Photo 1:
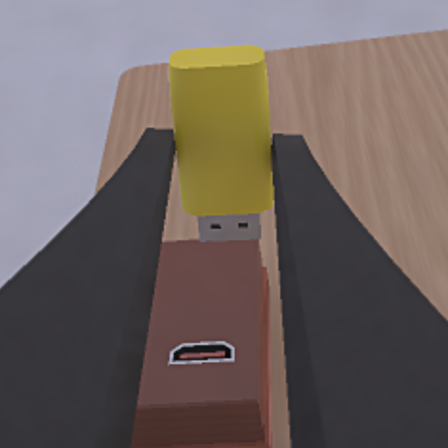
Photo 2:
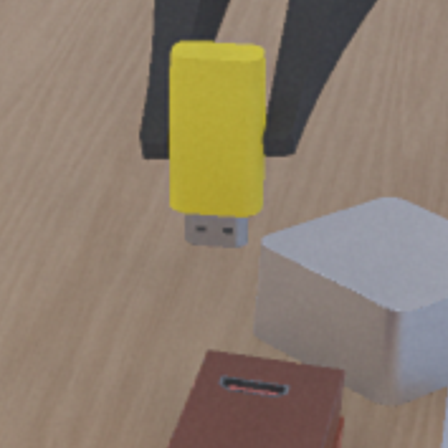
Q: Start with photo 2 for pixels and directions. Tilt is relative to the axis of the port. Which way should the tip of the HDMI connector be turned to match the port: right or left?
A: Left

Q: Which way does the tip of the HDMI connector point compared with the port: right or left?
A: Right

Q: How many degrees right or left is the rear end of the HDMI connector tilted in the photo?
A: 4° left.

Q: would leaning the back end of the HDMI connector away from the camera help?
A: yes

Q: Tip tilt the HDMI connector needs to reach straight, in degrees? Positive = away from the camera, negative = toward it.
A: -2°

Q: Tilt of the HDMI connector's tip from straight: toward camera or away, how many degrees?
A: Away, 2°

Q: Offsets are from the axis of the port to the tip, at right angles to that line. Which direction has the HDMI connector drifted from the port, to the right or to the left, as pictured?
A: It has drifted to the left.

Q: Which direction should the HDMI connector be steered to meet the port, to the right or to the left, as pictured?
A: It should be steered to the right.

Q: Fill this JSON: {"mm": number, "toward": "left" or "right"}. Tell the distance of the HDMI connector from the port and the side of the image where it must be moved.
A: {"mm": 11.5, "toward": "right"}

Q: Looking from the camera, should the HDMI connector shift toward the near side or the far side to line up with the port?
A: Near side

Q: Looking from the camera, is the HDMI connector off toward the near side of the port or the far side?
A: Far side
